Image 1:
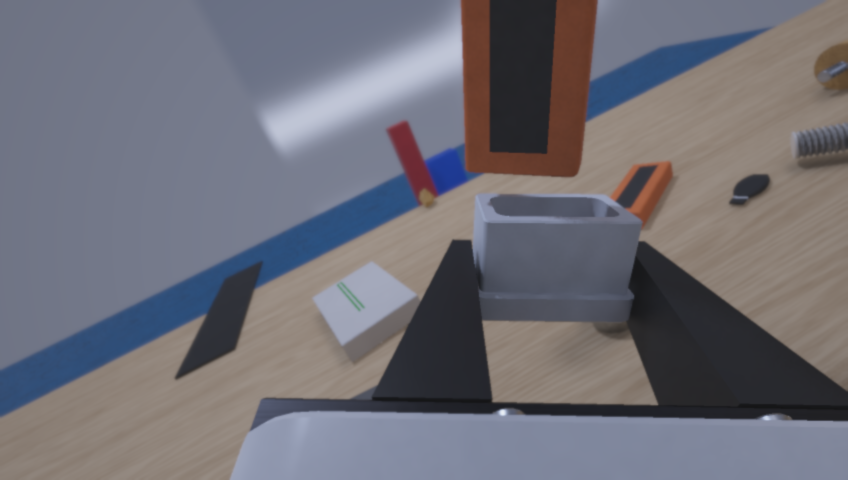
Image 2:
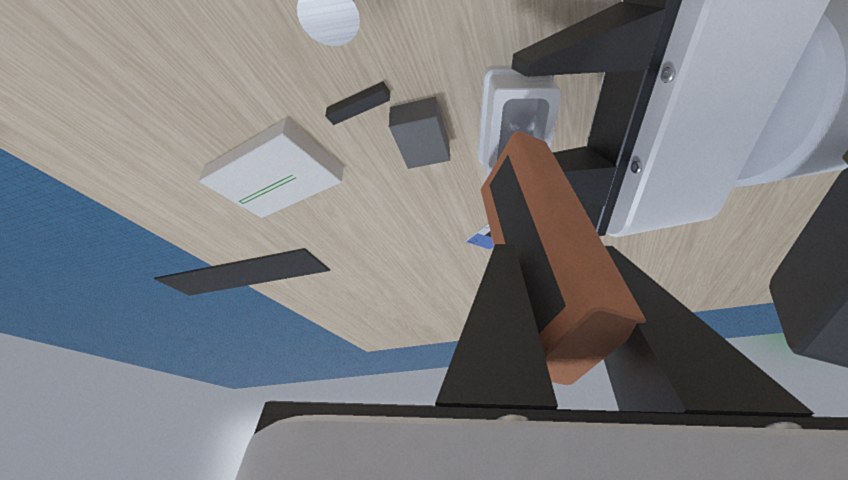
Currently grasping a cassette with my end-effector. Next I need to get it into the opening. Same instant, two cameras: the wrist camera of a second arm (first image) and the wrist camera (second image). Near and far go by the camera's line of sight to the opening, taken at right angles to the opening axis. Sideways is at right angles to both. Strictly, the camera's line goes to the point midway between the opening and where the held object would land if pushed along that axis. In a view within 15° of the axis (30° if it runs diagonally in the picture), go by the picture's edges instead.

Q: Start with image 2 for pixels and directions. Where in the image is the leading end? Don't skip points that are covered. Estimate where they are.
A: (512, 168)

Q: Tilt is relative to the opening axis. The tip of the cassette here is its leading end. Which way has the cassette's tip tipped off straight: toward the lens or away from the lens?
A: Toward the lens, by 5°.

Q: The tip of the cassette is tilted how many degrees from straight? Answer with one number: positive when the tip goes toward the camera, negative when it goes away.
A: +5°

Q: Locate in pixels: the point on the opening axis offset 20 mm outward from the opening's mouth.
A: (532, 165)

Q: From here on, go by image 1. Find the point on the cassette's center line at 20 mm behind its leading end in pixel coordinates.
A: (526, 74)

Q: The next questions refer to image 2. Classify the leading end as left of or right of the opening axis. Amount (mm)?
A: 5.9 mm left

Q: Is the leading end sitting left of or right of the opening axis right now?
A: left

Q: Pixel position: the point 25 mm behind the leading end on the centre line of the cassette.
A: (529, 213)

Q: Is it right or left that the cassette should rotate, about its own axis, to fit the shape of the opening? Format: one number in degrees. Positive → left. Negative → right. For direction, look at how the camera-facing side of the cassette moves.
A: 23

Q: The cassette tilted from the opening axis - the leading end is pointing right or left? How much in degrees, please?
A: 1° left

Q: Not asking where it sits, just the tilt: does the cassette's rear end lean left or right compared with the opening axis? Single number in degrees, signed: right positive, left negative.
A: 1

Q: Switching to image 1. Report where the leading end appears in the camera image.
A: (522, 167)

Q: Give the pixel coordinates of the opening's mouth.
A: (551, 206)

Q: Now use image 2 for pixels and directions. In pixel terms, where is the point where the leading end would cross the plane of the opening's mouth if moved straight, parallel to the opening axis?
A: (508, 157)

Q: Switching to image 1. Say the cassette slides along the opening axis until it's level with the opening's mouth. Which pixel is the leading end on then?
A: (519, 201)

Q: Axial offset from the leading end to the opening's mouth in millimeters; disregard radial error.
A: 8.2 mm

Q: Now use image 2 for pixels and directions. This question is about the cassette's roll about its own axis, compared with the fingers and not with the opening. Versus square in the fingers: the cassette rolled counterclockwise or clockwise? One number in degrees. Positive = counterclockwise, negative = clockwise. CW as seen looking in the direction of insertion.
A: -23

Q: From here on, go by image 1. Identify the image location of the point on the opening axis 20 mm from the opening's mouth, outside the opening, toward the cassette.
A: (562, 115)

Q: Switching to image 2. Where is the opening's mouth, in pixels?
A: (521, 139)

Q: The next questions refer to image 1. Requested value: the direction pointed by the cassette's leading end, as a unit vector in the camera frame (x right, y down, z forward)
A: [0.07, 0.90, 0.44]

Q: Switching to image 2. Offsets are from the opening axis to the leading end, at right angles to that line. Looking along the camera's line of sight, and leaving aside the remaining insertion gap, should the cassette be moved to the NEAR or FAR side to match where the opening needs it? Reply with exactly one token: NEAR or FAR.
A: NEAR

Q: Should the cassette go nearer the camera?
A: Yes
